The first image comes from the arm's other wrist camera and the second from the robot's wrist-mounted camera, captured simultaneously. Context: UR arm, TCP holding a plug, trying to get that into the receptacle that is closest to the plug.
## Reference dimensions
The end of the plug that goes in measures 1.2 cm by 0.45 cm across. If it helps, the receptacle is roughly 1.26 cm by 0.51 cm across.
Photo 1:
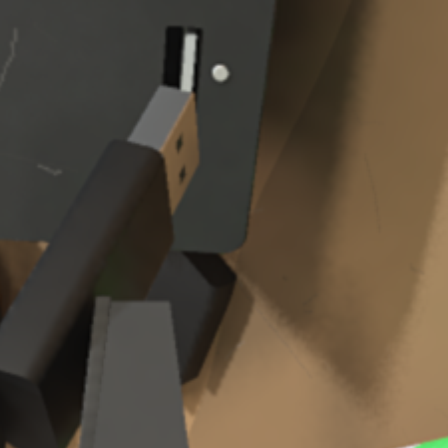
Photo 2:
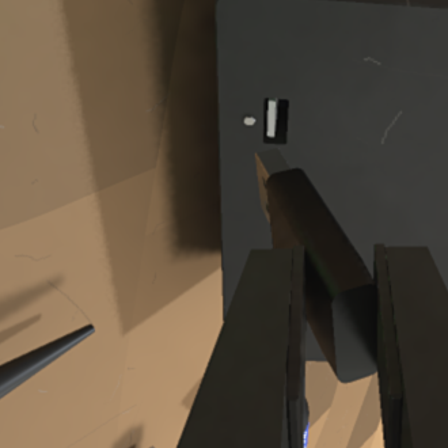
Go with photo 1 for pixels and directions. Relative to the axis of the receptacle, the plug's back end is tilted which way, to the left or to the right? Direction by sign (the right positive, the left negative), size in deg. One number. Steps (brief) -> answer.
Tip at [180, 124]
30 mm back along its center line: [80, 308]
If it were straight, that would be at [177, 266]
The difference has a component of 100.3 px to the left
At about 9.62 px/mm, that's 100.3 / 9.62 = 10.4 mm
Its back end leans asin(10.4 / 30) = 20° that way, so its tip points to the right
Answer: -20
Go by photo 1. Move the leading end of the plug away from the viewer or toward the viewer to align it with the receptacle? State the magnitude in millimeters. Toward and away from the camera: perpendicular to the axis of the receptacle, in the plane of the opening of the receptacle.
0.0 mm
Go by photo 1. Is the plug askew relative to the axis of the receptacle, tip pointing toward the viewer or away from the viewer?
Toward
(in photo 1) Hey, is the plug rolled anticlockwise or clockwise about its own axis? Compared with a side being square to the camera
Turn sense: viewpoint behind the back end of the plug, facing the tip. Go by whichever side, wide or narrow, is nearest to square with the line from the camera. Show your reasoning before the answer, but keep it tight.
Across its tip, its midline runs from [163, 120] to [197, 127]
Square to the camera, that would run from [164, 115] to [196, 133]
So it's rolled about 24° anticlockwise
Answer: Anticlockwise
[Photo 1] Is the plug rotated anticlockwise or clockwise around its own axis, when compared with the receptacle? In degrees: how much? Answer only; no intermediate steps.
Anticlockwise, 5°
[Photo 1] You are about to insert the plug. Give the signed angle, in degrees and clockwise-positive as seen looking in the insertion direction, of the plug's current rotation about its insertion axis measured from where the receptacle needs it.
-5°
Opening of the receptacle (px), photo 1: [181, 69]
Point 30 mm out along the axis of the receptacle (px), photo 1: [179, 185]
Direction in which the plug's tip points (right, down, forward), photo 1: [0.34, -0.73, 0.60]
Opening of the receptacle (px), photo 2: [275, 122]
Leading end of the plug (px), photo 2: [269, 177]
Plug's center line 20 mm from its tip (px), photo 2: [302, 236]
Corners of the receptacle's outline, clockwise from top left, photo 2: [263, 97], [289, 99], [286, 145], [262, 143]
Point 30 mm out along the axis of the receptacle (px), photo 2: [262, 239]
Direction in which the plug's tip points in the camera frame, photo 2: [-0.34, -0.36, 0.87]
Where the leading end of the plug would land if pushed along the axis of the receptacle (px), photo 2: [275, 122]
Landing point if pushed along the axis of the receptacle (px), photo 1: [181, 69]
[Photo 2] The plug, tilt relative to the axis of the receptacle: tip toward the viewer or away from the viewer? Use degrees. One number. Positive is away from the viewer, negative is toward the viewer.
19
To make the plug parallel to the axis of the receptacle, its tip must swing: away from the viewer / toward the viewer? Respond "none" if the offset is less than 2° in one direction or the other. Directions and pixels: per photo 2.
Toward
